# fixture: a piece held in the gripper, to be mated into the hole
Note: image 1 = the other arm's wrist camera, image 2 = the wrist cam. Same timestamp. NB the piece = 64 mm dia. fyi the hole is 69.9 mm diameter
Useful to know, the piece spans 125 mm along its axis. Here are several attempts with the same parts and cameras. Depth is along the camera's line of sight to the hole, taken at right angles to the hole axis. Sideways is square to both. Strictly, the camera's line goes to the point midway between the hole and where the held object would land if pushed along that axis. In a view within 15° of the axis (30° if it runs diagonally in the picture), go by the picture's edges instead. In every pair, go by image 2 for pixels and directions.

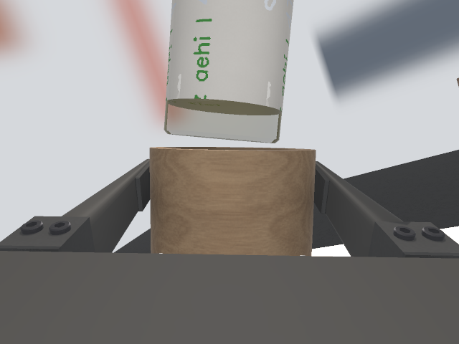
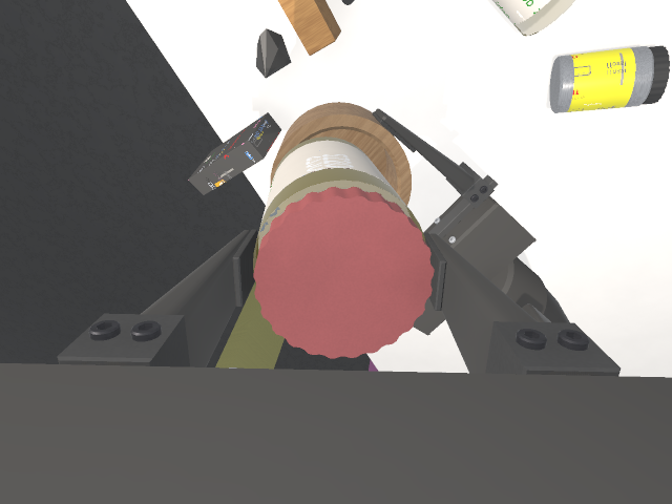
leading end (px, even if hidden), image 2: (325,190)
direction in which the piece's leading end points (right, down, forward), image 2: [-0.07, -0.38, 0.92]

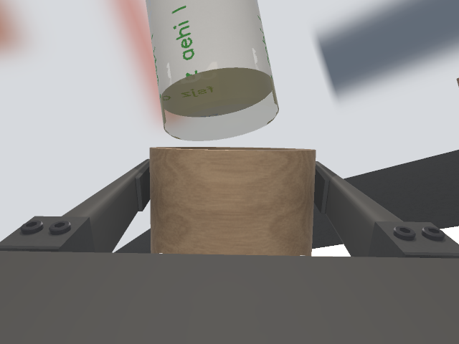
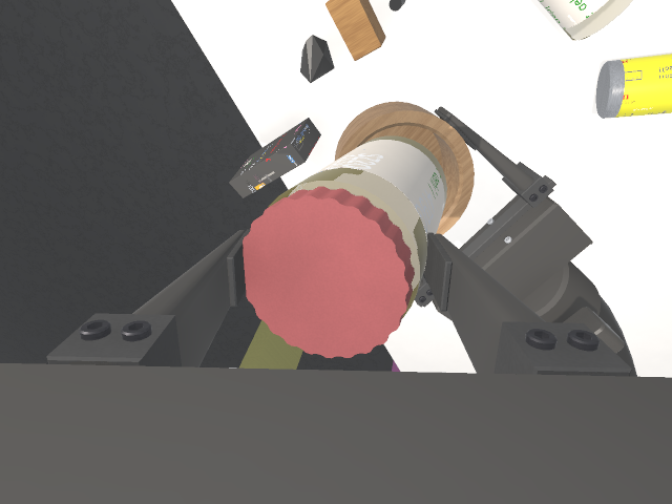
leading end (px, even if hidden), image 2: (391,190)
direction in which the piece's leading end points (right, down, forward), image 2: [0.31, -0.37, 0.87]

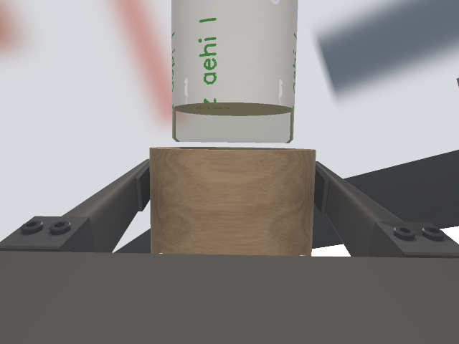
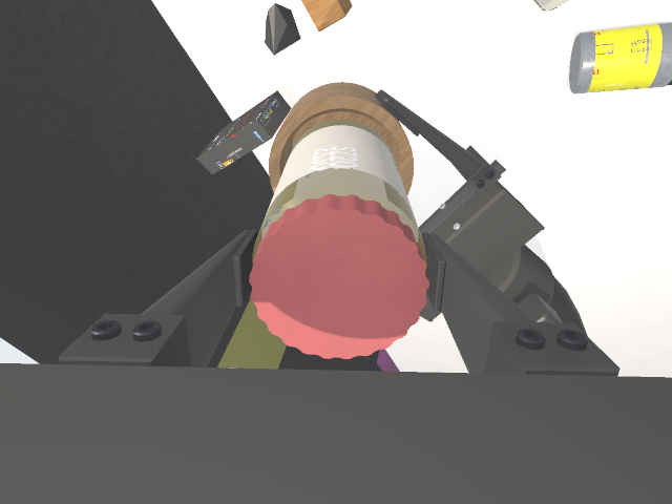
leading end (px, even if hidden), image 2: (341,173)
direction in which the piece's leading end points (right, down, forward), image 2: [0.02, -0.48, 0.88]
